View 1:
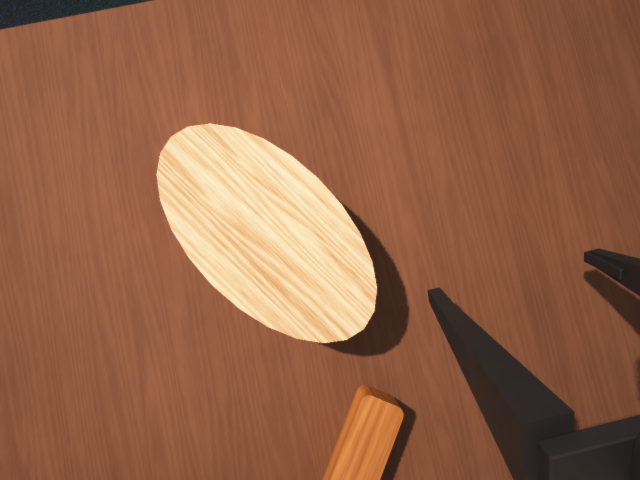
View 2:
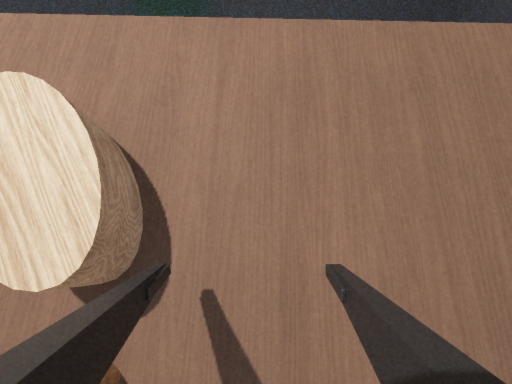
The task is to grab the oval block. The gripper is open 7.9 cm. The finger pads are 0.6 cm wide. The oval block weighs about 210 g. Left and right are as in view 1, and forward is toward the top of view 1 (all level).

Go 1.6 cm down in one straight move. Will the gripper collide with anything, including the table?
No.
